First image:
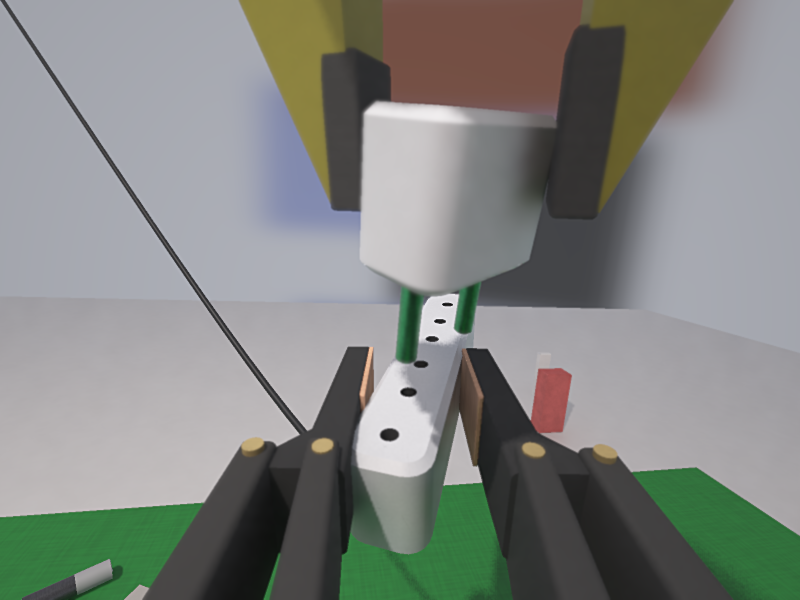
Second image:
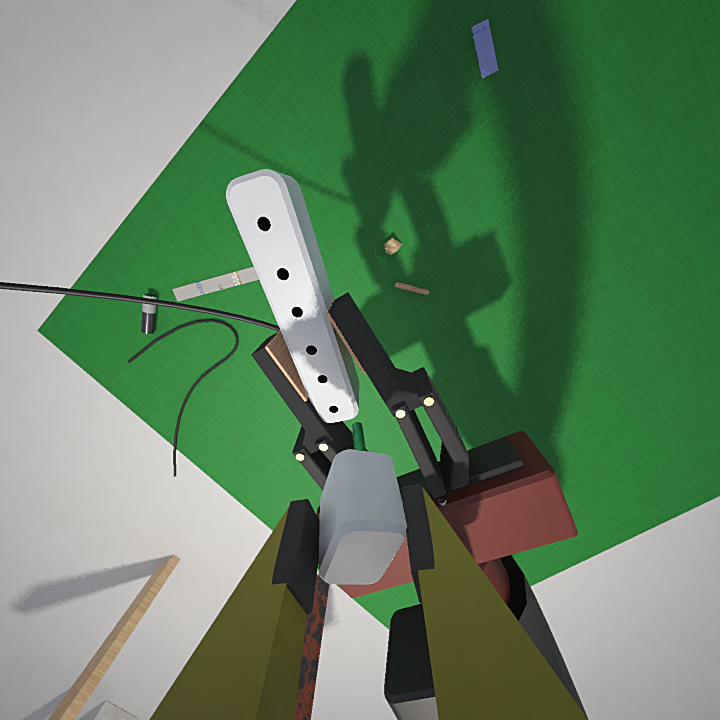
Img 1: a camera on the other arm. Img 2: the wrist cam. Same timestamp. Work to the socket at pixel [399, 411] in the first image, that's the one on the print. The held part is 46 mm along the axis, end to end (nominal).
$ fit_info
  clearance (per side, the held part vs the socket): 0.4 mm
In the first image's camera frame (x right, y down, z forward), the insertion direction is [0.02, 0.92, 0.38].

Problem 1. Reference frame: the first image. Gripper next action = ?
Tilt the held part's rear end 5 deg left and 5 deg away from the camera, pivoting on its tip. Twist it 30 deg counterclockwise, as seen from its rear end. Shift the held part 8.8 mm left and 10.5 mm away from the camera. Then slide it straight in.
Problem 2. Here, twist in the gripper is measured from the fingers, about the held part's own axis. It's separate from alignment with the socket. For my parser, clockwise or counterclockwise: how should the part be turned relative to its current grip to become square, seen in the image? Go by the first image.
counterclockwise
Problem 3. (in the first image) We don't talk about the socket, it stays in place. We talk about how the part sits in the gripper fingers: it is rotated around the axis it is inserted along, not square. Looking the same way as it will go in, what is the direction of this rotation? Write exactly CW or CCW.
CW
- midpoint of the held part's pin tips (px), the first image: [436, 343]
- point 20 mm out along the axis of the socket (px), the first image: [398, 347]
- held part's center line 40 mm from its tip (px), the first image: [463, 150]
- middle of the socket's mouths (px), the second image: [328, 394]
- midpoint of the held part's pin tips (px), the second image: [351, 441]
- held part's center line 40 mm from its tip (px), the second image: [360, 537]
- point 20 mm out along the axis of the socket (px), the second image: [323, 421]
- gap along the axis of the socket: 26.6 mm
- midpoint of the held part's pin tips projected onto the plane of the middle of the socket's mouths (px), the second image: [353, 403]
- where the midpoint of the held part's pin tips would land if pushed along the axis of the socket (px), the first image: [433, 439]
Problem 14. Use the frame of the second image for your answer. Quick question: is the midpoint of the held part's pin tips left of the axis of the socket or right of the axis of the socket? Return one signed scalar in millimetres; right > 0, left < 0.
13.2
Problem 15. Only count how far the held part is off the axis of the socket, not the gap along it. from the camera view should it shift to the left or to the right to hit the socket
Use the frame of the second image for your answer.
to the left
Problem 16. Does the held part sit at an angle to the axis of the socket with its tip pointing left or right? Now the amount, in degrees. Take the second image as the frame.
left, 7 deg
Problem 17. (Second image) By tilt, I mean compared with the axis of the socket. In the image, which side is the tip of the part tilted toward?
Left
